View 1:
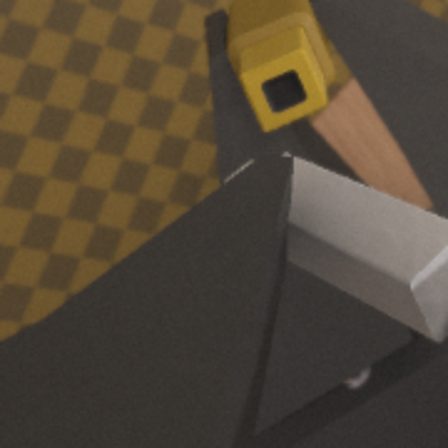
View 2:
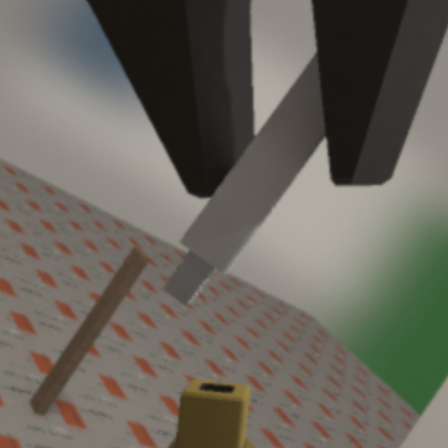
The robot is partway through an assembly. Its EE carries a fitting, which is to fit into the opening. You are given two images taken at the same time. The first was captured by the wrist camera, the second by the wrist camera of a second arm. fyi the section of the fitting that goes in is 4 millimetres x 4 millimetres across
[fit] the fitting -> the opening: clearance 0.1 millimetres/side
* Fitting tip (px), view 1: (244, 184)
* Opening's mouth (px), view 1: (284, 91)
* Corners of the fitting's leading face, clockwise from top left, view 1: (221, 181), (251, 157), (266, 186), (236, 211)
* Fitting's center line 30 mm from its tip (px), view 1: (405, 261)
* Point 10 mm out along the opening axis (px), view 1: (287, 130)
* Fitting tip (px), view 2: (176, 295)
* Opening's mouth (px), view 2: (217, 388)
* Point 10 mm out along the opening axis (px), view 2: (224, 313)
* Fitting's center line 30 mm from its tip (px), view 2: (312, 108)
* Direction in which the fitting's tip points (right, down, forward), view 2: [-0.59, 0.81, 0.00]
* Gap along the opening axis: 12.0 mm
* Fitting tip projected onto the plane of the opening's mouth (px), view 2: (166, 387)
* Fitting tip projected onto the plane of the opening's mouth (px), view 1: (244, 133)
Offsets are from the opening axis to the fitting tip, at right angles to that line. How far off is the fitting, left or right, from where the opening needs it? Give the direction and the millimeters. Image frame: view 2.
6.5 mm left
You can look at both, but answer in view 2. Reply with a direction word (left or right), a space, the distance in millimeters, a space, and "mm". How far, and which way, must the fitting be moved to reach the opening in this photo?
right 6.5 mm
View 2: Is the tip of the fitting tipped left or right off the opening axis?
Left
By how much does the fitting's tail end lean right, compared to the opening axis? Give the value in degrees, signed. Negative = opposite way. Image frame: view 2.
30
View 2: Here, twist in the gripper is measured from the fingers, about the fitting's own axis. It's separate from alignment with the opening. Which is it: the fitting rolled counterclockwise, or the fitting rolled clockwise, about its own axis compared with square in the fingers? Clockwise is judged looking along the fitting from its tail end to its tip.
Counterclockwise
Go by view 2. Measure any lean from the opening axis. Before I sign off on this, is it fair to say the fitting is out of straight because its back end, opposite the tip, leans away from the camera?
No
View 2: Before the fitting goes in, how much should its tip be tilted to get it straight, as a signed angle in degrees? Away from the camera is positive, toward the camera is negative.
-5°
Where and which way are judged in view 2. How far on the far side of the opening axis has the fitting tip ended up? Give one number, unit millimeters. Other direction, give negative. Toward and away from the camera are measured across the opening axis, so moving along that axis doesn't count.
-1.9
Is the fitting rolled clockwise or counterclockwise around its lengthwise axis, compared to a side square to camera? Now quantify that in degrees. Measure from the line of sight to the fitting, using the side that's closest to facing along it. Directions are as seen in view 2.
Clockwise, 3°
